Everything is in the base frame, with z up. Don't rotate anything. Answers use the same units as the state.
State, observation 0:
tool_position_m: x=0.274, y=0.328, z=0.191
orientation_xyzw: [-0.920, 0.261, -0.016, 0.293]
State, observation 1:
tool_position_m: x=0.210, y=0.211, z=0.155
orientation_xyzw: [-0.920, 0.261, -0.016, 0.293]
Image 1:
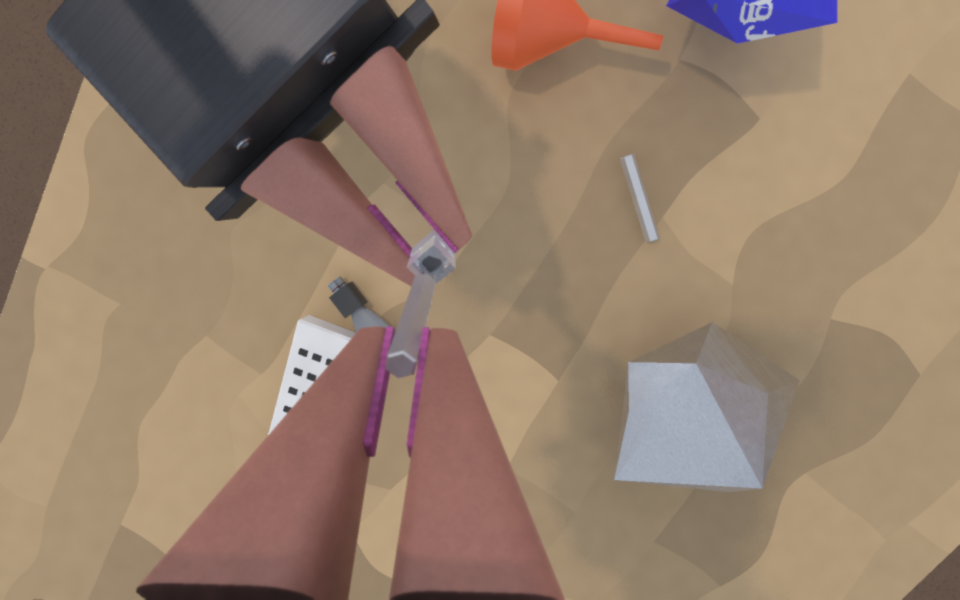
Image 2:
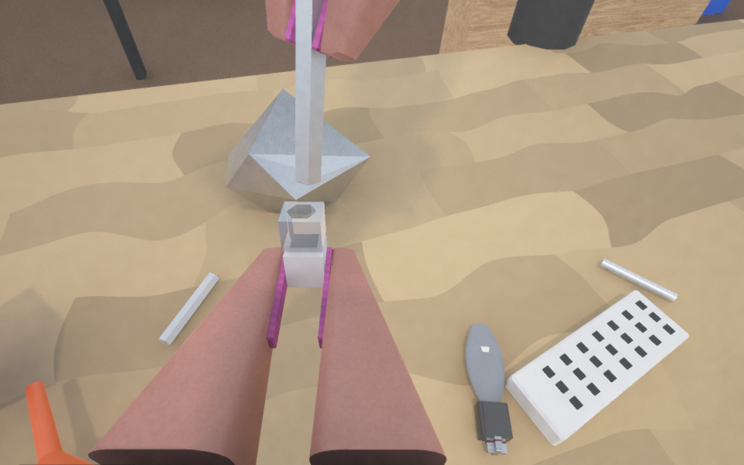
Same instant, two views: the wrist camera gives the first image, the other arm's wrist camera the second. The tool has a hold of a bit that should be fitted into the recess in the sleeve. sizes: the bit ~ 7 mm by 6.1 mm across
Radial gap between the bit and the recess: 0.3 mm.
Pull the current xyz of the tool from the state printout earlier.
x=0.210, y=0.211, z=0.155
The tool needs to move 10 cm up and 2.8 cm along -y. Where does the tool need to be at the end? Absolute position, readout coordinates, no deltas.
x=0.210, y=0.183, z=0.255
